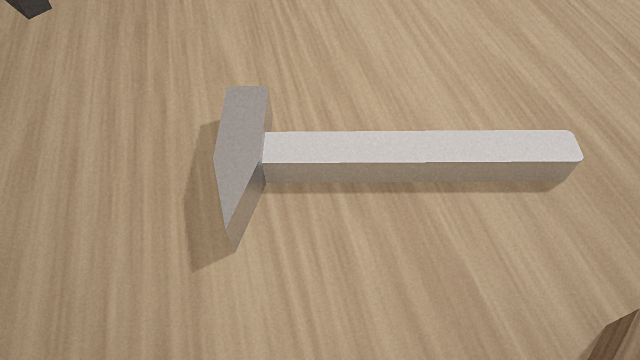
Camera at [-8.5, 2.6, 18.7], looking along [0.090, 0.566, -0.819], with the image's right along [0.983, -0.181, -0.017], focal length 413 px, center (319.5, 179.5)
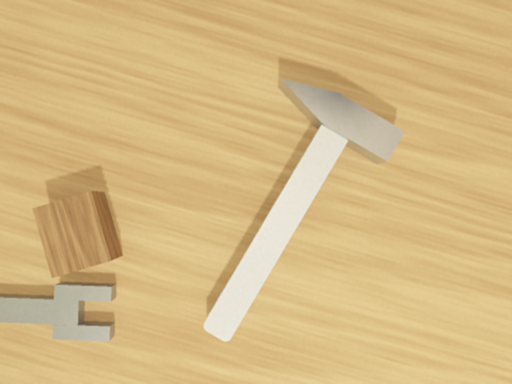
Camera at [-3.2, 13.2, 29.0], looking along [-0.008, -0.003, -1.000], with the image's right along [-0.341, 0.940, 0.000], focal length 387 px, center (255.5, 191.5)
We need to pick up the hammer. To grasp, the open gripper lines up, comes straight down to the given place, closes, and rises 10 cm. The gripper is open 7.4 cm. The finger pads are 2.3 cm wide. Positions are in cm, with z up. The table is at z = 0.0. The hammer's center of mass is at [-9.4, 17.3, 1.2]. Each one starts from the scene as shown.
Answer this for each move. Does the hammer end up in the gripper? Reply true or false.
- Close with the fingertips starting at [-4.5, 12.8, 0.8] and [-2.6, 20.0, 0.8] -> true
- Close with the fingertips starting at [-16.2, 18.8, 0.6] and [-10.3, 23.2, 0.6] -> false
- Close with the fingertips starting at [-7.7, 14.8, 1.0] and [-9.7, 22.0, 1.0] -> true
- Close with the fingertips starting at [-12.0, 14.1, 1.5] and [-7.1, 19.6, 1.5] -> false
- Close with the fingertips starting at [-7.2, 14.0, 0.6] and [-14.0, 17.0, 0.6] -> true
